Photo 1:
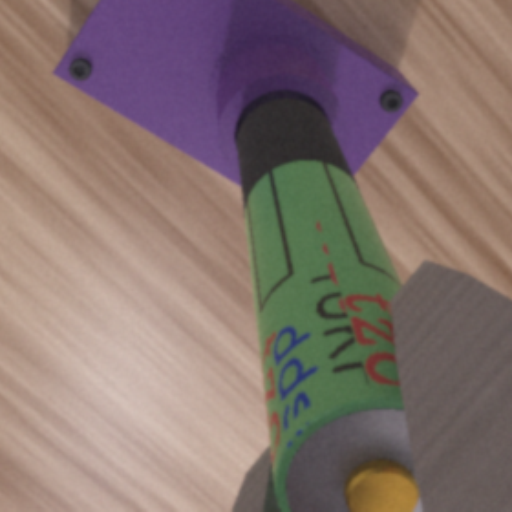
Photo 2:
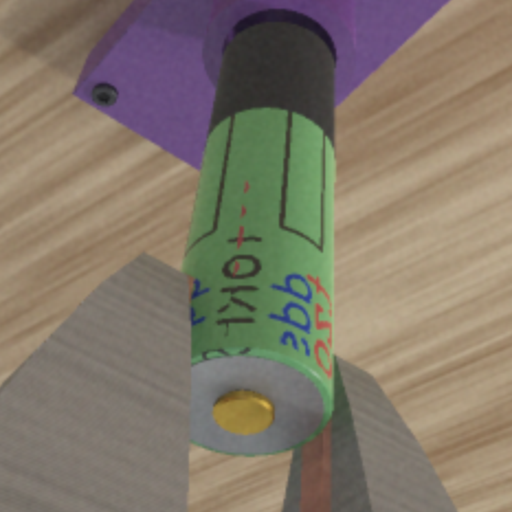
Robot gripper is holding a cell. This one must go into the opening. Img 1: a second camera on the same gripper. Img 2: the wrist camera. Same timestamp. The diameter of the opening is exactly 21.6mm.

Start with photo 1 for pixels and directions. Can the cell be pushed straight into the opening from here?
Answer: Yes. It's lined up and straight, so push it straight in.
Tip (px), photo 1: (285, 142)
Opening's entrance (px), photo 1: (282, 135)
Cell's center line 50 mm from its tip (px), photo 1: (335, 327)
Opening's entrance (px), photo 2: (279, 58)
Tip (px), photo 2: (278, 68)
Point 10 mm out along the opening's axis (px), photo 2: (276, 89)
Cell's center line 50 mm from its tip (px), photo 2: (257, 277)
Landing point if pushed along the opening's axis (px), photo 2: (279, 58)
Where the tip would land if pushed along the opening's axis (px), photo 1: (282, 135)
